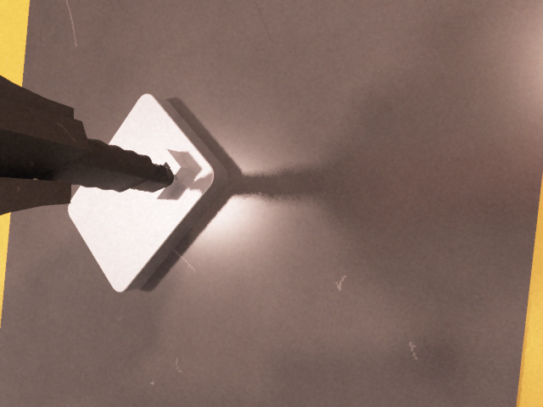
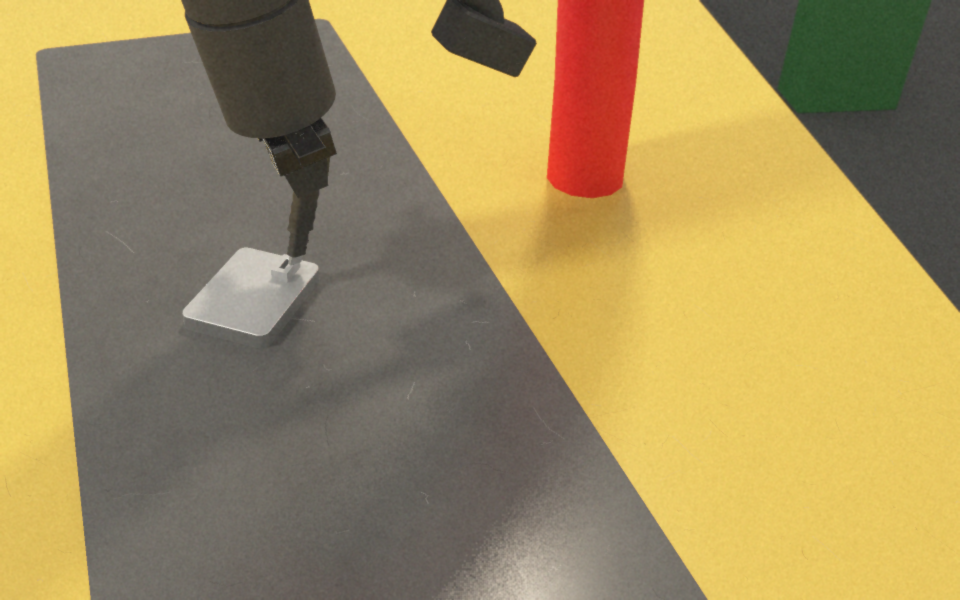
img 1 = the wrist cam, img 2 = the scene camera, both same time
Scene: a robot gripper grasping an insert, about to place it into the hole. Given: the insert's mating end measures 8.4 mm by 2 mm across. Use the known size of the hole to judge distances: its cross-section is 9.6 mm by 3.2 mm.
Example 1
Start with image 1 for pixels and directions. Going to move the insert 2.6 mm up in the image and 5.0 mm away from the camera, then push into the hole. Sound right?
Not yet. Swing the insert's tail end 3° down in the image and 13° away from the camera, pivoting on its tip. Roll it 23° counterclockwise, as seen from its tail end. Then make that move, and push it straight in.

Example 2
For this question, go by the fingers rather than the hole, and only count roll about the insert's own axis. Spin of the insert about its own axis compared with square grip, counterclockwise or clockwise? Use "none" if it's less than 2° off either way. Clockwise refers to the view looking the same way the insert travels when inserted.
Counterclockwise
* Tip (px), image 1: [168, 181]
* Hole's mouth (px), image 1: [161, 174]
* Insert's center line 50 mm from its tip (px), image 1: [66, 158]
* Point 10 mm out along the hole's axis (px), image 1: [140, 171]
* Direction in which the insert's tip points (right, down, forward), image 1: [0.26, 0.06, 0.96]
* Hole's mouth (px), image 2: [285, 263]
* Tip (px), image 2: [294, 263]
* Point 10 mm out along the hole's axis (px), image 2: [284, 249]
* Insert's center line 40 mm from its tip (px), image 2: [304, 201]
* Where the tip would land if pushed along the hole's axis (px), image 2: [294, 264]
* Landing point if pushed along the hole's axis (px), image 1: [170, 182]

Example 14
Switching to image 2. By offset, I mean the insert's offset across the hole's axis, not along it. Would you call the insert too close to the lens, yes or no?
Yes

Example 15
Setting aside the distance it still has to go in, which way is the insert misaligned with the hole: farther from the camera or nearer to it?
Nearer

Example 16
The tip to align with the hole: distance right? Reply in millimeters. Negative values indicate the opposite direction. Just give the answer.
-5.3

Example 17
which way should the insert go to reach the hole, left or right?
left

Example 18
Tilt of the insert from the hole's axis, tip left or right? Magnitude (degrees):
Left, 12°
